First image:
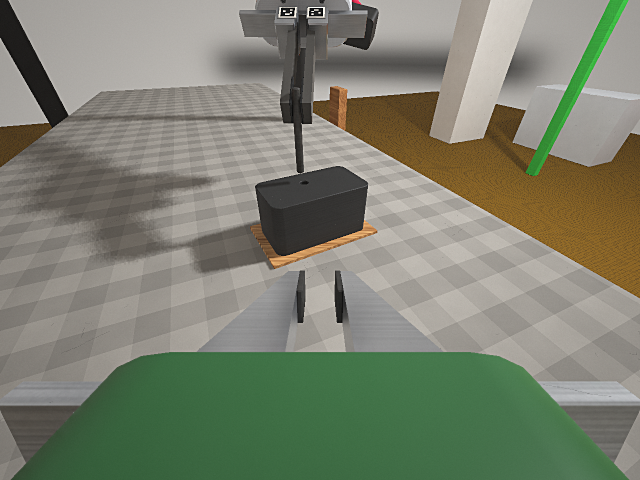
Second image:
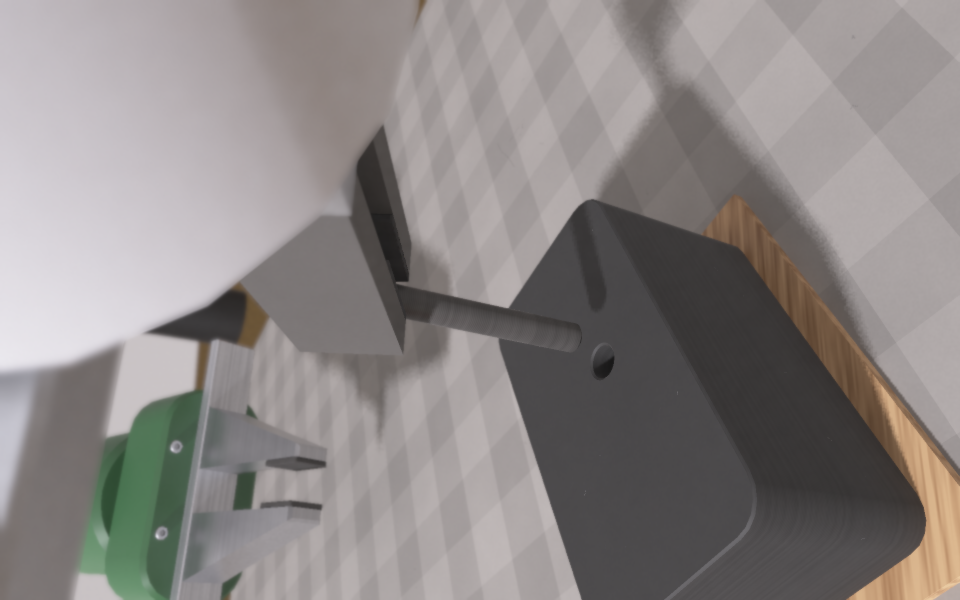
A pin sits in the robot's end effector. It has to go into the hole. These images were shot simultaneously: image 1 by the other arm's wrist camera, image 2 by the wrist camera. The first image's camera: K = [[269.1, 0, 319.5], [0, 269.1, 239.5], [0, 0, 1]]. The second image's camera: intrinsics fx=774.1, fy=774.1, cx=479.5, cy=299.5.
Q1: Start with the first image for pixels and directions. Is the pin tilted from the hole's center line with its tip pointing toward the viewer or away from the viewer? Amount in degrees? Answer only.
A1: away, 3°
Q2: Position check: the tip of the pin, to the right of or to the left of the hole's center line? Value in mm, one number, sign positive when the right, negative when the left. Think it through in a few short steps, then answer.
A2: Tip at (300,171), hole at (304,182)
Gap along the axis ≈ 9.3 mm
Pushed straight in, it lands at (300,181)
Its miss has a component of 3.2 px to the left
Scale that way ≈ 1.08 px/mm
Offset = 3.2 / 1.08 = 3.0 mm
Answer: -3.0
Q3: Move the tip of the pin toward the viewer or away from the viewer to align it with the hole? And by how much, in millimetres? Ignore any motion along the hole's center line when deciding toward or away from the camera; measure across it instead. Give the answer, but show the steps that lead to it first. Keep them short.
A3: The first image: tip at (300,171), hole at (304,182)
The second image: tip at (575,338), hole at (601,361)
Let g be the gap along the axis, d the offset away from the first image's camera, and s the offset to the right in the first image
s ≈ -2.9 mm
In the first image it looks 9.5 mm out along the axis: 0.9 g + 0.43 d = 9.5
In the second image it looks 6.7 mm out along the axis: 0.8 g - 0.55 d - 0.25 s = 6.7
Solving: g = 9.3 mm, d = 2.6 mm
Answer: toward, 2.6 mm
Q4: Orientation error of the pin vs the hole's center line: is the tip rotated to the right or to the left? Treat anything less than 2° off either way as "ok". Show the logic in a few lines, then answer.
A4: Tip at (300,171)
50 mm back along its center line: (297,113)
If it were straight, that would be at (297,112)
The difference has a component of 0.8 px to the left
At about 1.26 px/mm, that's 0.8 / 1.26 = 0.6 mm
Its rear end leans asin(0.6 / 50) = 1° that way, so its tip points to the right
Answer: ok
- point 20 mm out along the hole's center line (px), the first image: (303,161)
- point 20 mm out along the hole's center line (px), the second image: (529,345)
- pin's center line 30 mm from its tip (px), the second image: (454,312)
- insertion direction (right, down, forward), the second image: [0.86, 0.20, 0.46]
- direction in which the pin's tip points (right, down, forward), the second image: [0.89, 0.20, 0.42]
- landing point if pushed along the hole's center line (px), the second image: (608,345)
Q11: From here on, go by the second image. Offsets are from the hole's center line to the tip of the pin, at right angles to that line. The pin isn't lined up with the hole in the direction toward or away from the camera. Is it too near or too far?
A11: Too near
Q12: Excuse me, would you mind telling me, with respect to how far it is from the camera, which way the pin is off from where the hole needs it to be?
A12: Too near the camera
